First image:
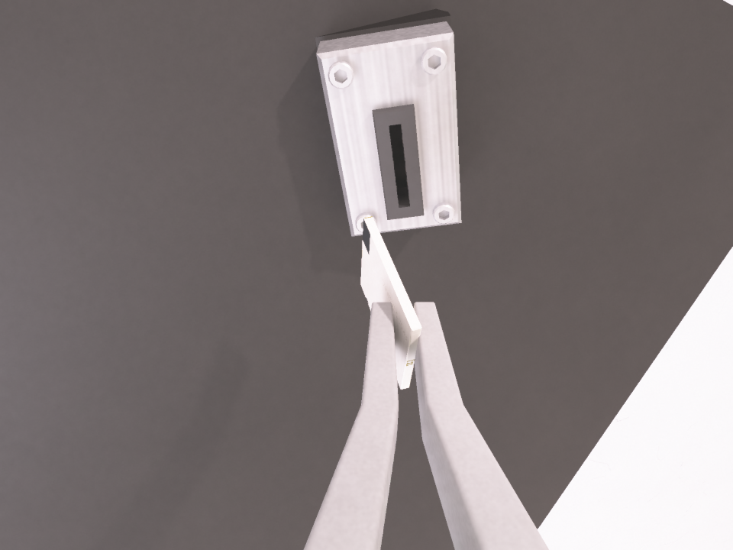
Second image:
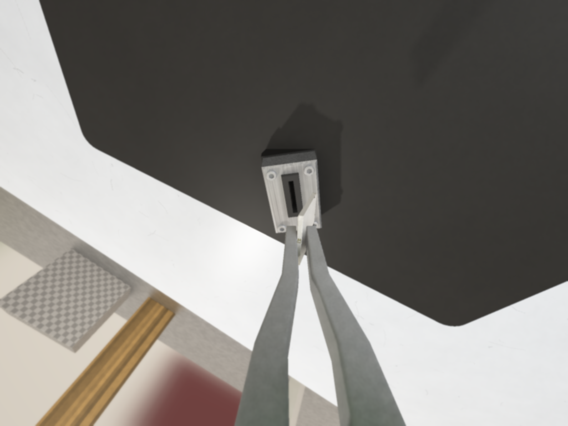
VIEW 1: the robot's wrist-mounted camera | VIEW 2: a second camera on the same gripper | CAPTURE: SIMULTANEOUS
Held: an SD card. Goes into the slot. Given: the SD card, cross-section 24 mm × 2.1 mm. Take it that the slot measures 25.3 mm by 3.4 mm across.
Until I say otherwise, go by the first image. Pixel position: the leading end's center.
[365, 251]
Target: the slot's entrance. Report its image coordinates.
[399, 168]
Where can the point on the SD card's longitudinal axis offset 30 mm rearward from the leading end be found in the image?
[407, 353]
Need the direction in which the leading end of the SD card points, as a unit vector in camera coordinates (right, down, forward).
[-0.29, -0.74, 0.61]
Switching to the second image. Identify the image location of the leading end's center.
[312, 213]
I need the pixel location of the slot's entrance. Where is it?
[293, 197]
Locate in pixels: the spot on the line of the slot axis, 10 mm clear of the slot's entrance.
[293, 206]
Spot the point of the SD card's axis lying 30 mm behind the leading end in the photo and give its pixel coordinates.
[300, 239]
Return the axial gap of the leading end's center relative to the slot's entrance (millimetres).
29.5 mm
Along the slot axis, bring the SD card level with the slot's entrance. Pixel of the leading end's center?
[308, 186]
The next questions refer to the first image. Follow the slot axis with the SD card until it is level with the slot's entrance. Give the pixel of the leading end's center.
[365, 195]
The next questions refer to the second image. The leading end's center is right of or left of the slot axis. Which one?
Right
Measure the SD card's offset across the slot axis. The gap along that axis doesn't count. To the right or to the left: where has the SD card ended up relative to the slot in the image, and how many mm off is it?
To the right, 10.7 mm
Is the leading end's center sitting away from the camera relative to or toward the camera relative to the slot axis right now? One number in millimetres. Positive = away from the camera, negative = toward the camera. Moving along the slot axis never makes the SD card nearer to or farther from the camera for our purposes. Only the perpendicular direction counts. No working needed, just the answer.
-7.3
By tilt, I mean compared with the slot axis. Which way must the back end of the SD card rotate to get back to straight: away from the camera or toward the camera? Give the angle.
Away from the camera, 16.1°
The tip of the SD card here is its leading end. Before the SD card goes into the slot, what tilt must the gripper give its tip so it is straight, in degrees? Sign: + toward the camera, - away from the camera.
+16.1°
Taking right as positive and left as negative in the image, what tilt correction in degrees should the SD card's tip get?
-15.0°
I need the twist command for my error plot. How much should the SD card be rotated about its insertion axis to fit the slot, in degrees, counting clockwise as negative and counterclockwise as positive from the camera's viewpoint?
8.3°
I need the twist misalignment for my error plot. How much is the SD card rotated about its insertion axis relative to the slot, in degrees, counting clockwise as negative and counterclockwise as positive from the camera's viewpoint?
-8.3°
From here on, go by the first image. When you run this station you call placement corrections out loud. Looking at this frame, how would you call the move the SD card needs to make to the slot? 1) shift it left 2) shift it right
2
